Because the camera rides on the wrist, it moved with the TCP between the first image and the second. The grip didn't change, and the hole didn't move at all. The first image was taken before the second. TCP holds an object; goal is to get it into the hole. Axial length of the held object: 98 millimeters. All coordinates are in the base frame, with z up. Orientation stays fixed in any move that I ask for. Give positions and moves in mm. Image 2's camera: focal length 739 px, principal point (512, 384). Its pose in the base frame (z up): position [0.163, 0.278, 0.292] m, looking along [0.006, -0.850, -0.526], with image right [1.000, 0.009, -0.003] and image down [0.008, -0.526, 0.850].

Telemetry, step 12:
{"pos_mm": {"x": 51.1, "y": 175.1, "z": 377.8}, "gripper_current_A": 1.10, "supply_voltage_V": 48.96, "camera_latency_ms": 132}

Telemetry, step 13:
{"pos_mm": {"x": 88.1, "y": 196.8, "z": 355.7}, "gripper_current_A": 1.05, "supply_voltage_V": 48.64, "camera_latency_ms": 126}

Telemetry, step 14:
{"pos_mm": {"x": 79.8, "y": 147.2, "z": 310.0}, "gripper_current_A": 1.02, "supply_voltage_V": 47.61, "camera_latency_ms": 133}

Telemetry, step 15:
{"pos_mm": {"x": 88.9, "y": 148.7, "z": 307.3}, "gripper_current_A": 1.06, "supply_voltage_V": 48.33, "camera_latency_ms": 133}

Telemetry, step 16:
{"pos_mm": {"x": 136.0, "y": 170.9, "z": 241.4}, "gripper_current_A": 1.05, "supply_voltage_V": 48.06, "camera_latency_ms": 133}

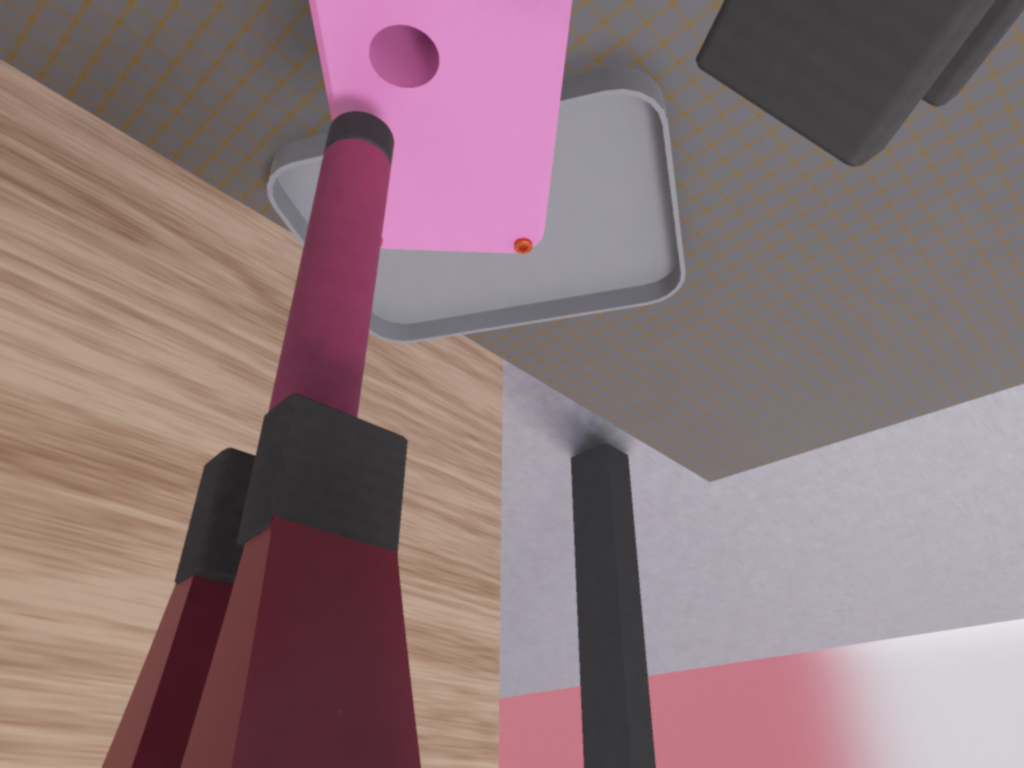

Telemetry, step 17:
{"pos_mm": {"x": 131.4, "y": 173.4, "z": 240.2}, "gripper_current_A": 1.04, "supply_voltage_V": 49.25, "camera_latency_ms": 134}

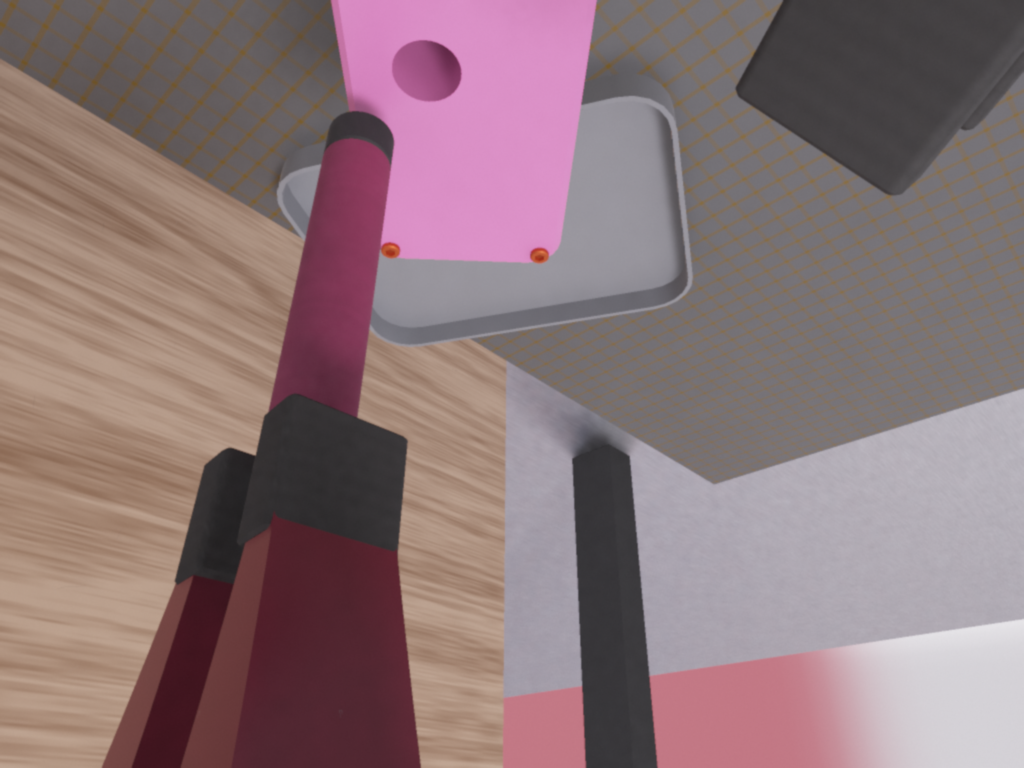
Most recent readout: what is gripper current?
1.04 A
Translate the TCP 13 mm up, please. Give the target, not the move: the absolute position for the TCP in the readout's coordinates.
{"x": 131.4, "y": 173.4, "z": 253.2}
